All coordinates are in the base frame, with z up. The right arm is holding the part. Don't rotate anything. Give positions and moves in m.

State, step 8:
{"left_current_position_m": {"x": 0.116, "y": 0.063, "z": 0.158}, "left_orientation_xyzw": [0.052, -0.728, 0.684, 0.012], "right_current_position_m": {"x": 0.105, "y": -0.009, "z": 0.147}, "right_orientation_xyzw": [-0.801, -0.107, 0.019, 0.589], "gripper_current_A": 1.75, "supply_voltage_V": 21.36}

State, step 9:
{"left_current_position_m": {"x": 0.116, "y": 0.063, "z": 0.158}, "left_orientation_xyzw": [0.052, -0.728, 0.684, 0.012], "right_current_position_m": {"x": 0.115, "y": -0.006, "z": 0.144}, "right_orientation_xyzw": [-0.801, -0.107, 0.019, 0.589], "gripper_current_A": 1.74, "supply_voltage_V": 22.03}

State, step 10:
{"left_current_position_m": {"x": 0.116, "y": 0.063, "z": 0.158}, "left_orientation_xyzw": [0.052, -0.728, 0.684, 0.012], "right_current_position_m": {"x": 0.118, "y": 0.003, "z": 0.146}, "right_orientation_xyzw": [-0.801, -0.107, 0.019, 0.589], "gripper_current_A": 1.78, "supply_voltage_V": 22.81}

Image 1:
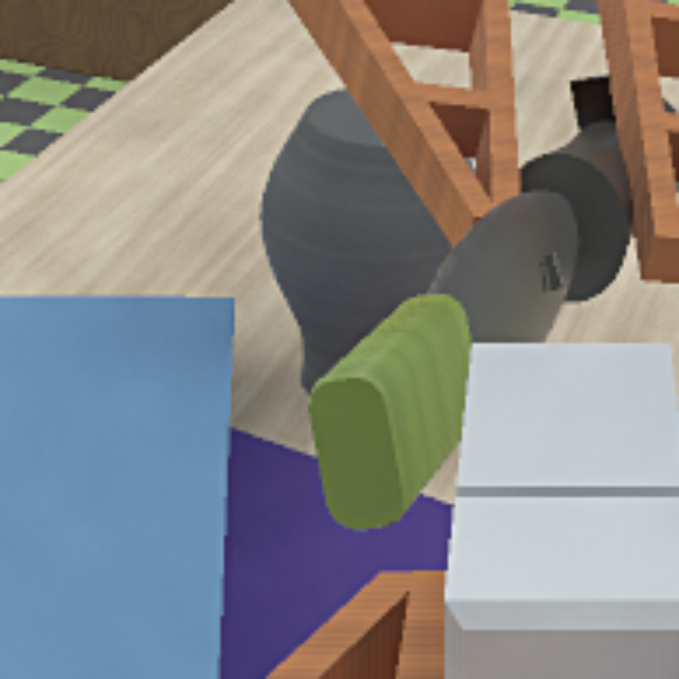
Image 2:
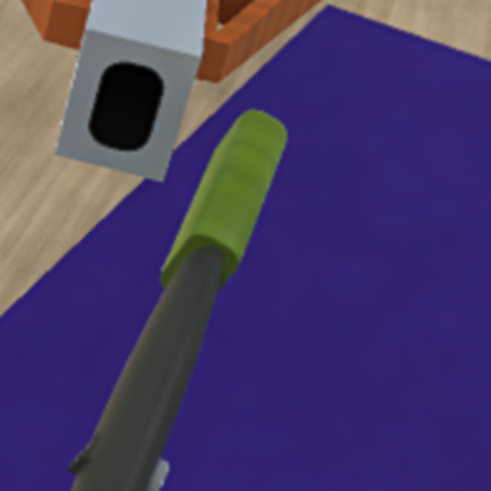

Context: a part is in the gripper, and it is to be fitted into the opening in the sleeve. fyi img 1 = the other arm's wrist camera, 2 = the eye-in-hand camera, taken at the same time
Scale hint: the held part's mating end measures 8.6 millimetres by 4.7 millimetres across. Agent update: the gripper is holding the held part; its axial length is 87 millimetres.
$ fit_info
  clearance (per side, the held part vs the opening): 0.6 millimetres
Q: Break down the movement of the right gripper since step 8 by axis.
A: {"x": 0.013, "y": 0.012, "z": -0.001}
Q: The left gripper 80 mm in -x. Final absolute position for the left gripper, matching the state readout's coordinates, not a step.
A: {"x": 0.036, "y": 0.063, "z": 0.158}
